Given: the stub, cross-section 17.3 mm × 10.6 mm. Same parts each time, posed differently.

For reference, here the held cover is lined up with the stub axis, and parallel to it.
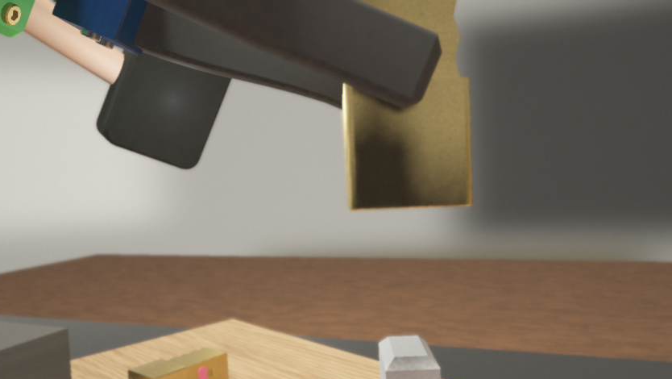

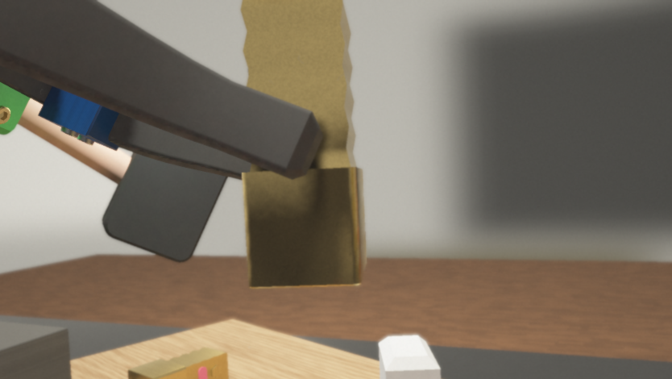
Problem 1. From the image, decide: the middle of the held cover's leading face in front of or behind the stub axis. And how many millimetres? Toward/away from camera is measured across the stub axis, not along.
6.1 mm behind

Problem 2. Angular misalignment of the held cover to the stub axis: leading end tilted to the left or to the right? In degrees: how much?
0 degrees

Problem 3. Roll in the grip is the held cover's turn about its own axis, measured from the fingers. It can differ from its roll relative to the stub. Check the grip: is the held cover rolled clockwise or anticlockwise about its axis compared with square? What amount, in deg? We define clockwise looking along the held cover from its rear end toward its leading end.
0 degrees

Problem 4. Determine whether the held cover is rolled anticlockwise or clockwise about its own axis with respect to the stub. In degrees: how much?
5 degrees clockwise

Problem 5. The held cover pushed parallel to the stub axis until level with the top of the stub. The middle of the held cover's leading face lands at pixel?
(316, 339)

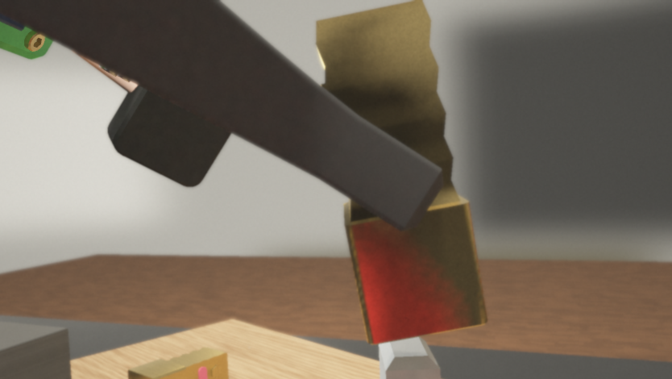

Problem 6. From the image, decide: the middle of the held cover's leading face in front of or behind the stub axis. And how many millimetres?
0.3 mm behind

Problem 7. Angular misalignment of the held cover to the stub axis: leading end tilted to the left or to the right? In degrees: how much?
8 degrees right

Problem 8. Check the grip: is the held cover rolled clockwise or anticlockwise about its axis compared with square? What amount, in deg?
0 degrees

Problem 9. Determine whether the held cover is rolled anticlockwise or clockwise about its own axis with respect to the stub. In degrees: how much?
1 degree clockwise

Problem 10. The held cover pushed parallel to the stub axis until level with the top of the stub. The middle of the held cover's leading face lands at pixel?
(418, 345)

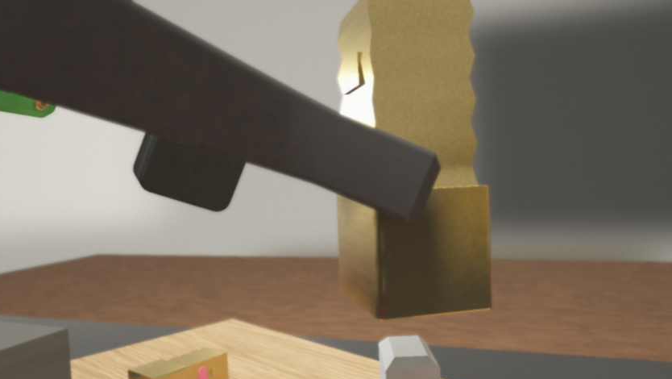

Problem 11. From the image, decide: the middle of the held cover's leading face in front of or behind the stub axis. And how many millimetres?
1.6 mm in front

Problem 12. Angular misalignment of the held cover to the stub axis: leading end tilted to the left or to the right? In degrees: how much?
0 degrees

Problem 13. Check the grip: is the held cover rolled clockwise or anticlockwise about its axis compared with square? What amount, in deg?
19 degrees anticlockwise

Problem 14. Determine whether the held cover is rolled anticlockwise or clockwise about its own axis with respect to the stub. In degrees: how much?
14 degrees anticlockwise

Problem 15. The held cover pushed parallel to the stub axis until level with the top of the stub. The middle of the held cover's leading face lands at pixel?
(410, 348)

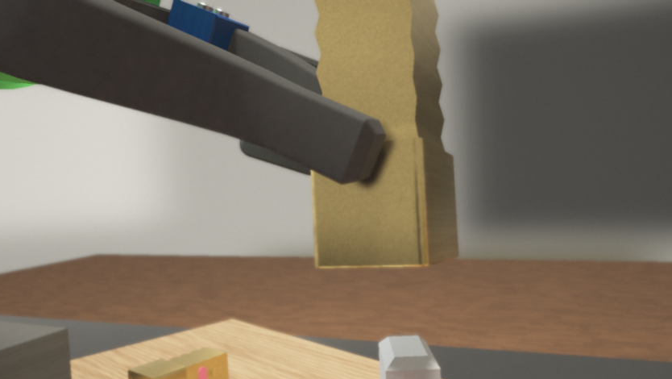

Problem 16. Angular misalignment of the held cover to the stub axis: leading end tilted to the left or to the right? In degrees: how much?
1 degree right

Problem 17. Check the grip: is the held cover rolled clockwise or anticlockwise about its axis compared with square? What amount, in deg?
0 degrees

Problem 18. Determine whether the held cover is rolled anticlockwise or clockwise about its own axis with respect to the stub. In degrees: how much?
24 degrees clockwise

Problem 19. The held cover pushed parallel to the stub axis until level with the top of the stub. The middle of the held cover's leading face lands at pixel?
(394, 345)

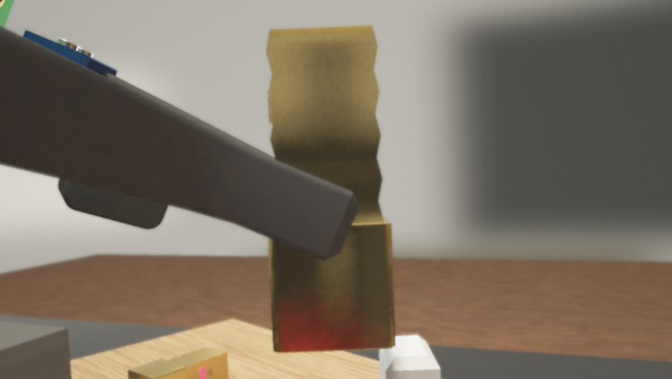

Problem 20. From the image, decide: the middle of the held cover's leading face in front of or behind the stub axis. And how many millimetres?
1.7 mm in front

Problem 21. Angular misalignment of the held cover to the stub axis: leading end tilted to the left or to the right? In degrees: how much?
0 degrees

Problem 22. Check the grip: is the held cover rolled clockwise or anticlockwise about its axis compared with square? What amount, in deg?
0 degrees

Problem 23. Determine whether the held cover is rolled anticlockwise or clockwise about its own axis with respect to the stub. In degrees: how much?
1 degree anticlockwise

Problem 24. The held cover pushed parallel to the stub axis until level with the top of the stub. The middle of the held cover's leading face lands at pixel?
(334, 349)

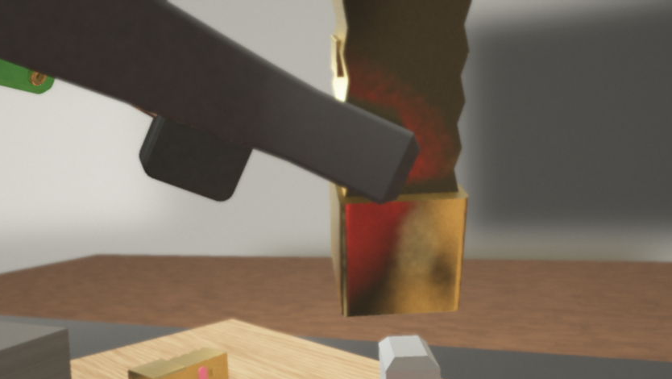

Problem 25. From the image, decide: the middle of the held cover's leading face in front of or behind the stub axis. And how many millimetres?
1.2 mm behind

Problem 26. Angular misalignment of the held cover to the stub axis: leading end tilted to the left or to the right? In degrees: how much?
3 degrees left

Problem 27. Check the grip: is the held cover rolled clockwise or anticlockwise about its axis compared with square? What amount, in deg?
12 degrees anticlockwise

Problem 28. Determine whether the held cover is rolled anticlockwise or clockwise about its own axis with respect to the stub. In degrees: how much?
4 degrees anticlockwise

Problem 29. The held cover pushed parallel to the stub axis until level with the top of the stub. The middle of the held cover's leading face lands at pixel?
(390, 343)

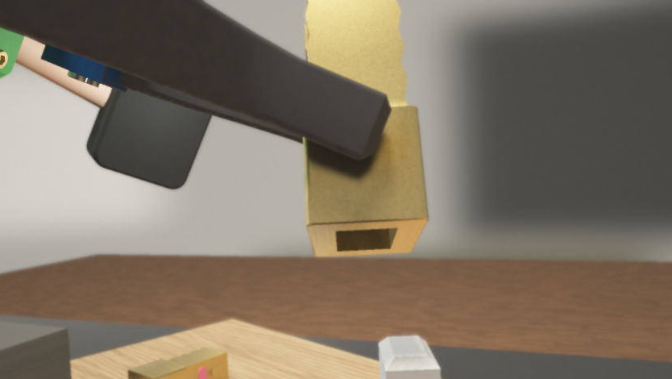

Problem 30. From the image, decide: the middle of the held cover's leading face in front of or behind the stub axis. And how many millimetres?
1.0 mm in front

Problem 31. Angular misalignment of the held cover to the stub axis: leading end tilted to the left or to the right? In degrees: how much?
2 degrees right

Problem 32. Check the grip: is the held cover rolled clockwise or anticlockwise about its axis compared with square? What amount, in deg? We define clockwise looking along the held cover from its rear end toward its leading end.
0 degrees

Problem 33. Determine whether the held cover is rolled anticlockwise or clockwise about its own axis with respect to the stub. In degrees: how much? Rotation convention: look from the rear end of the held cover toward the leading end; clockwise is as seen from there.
0 degrees

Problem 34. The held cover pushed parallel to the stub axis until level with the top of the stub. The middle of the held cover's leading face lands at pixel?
(369, 347)
